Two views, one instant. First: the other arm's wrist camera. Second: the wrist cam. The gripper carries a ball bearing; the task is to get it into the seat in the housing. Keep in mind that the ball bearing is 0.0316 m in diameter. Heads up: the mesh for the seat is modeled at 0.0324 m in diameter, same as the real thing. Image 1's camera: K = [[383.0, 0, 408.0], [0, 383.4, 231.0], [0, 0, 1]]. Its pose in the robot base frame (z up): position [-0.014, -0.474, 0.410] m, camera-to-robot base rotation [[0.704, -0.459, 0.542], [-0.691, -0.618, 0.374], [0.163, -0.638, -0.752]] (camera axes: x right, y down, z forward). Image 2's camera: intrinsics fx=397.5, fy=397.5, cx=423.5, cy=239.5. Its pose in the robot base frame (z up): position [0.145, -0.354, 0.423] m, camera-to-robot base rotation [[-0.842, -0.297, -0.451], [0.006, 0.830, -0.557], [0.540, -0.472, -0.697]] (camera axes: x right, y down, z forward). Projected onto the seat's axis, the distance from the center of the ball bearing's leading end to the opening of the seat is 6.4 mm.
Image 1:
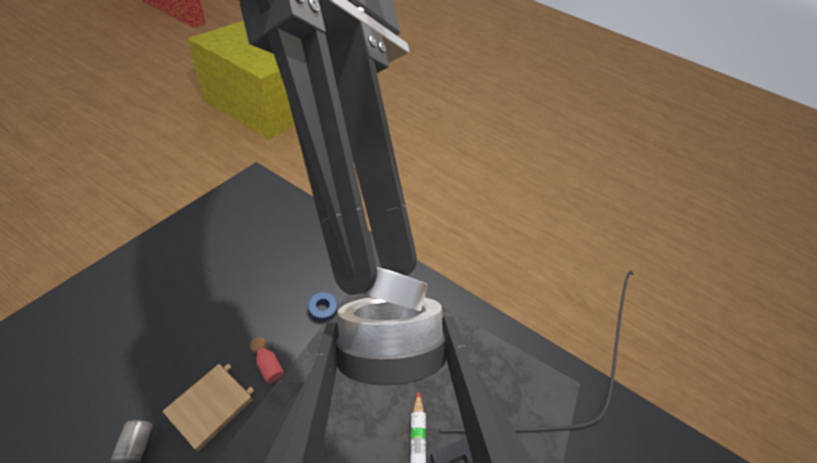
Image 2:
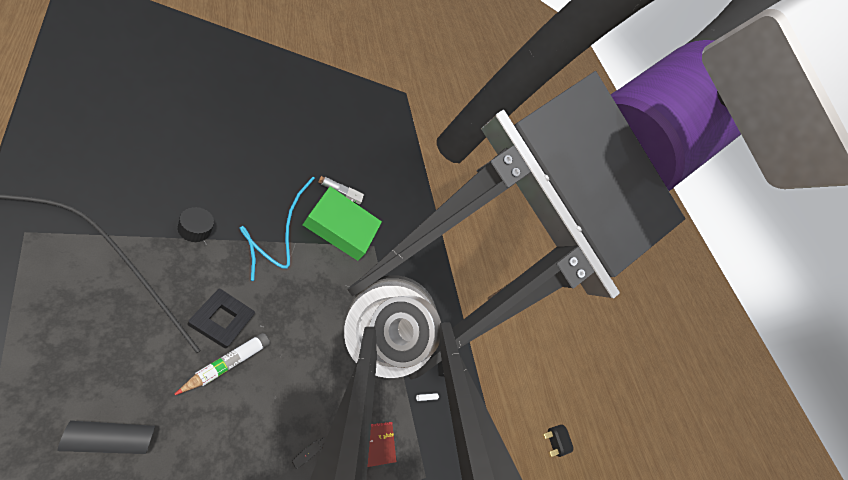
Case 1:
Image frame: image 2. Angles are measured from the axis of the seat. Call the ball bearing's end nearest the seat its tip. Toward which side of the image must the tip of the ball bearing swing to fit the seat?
Left
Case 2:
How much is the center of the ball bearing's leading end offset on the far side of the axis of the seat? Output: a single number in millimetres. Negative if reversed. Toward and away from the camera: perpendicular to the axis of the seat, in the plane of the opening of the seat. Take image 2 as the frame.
-3.8
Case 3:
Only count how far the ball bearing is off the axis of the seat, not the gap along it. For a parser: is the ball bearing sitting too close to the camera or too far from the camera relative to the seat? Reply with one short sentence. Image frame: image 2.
It is too close to the camera.
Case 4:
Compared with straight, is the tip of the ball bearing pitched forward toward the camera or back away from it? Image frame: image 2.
The tip is pitched back away from the camera.
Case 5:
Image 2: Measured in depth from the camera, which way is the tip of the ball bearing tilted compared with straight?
Away from the camera
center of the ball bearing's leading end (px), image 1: [384, 299]
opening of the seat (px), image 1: [390, 308]
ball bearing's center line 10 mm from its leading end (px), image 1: [391, 276]
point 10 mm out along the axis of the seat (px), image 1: [389, 286]
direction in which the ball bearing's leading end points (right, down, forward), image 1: [-0.29, 0.94, -0.16]
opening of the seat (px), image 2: [391, 332]
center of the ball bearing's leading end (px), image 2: [409, 328]
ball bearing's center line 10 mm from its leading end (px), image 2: [402, 331]
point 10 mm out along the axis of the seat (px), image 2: [390, 338]
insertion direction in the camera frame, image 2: [-0.05, -0.07, 1.00]
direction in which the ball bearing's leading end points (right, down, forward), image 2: [0.32, 0.10, 0.94]
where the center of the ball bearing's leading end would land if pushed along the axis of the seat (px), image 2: [409, 325]
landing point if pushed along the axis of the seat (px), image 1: [385, 314]
